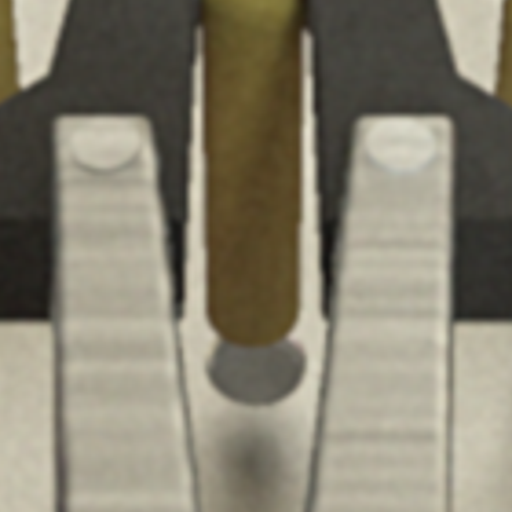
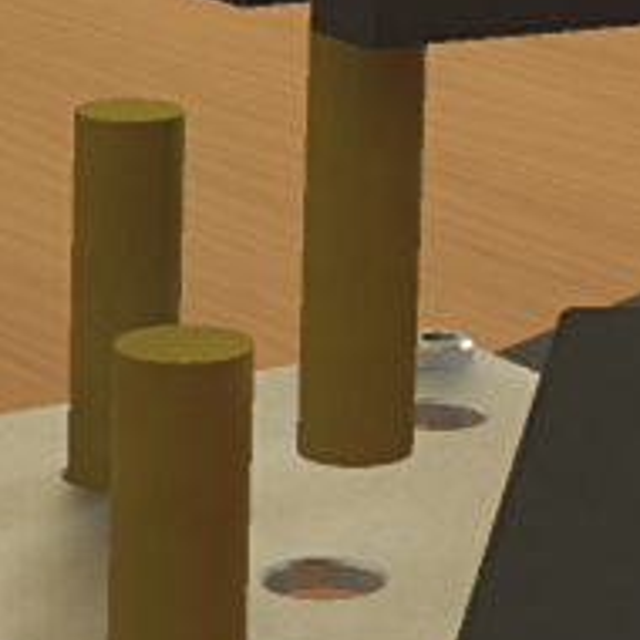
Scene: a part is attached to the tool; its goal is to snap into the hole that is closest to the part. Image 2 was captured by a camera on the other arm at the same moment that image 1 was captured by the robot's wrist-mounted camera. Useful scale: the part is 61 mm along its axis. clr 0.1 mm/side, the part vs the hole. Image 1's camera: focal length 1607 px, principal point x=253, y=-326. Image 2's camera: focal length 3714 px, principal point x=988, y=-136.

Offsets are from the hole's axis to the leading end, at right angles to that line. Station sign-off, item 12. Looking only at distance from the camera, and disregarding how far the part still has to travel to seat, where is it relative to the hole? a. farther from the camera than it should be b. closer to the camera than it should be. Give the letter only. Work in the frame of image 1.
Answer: b
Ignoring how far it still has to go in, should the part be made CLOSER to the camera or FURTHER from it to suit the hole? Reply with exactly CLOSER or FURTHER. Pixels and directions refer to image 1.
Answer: FURTHER
